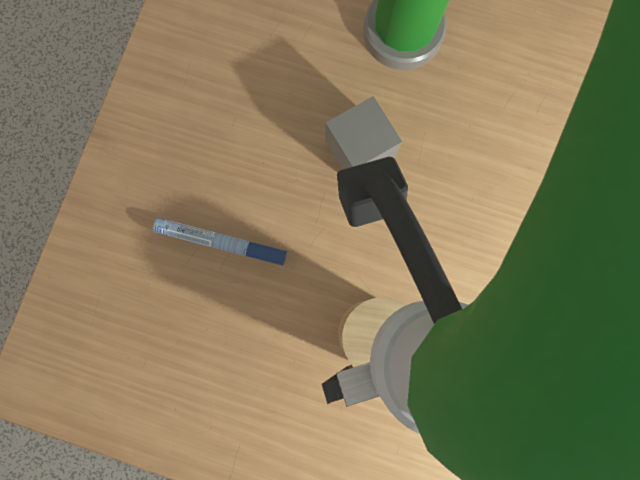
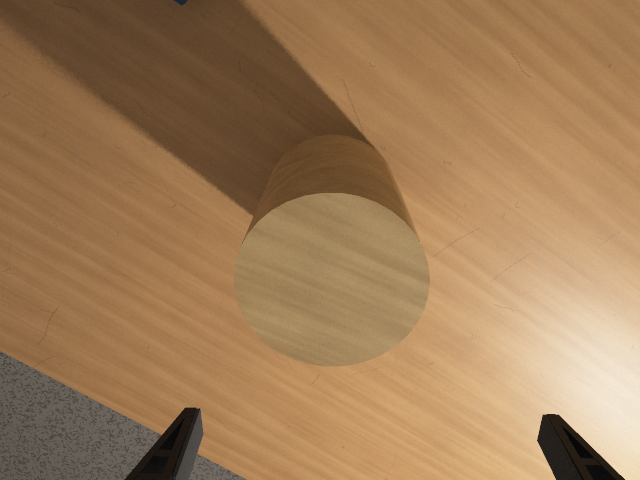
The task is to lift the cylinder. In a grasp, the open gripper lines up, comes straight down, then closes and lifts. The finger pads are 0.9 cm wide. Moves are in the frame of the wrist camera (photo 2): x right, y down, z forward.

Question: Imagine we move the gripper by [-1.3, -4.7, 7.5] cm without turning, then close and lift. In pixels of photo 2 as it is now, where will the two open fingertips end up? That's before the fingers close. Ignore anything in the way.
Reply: [214, 241] and [428, 243]

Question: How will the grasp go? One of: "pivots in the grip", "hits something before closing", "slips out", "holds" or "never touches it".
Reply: holds

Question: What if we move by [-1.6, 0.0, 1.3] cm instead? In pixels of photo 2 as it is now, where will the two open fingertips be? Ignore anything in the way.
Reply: [158, 404] and [463, 409]

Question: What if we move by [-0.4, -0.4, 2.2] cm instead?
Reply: [207, 381] and [495, 386]

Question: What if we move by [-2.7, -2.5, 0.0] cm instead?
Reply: [100, 326] and [436, 331]

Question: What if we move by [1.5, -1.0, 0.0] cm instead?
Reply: [258, 382] and [597, 388]
